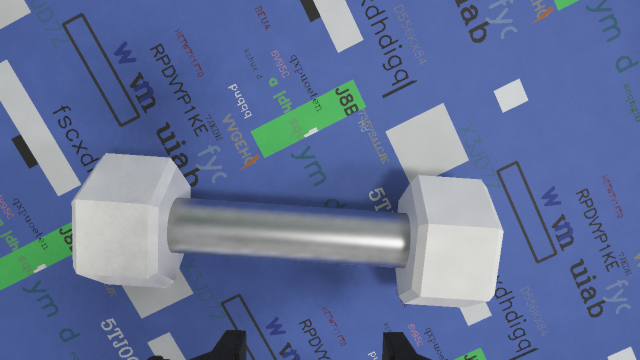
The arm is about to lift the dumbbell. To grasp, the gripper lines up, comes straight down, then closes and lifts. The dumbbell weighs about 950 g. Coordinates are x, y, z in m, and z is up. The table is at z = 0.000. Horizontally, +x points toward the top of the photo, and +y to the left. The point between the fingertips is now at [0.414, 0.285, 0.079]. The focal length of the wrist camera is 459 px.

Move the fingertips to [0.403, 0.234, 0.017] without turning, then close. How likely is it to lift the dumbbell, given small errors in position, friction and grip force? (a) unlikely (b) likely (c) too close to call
a
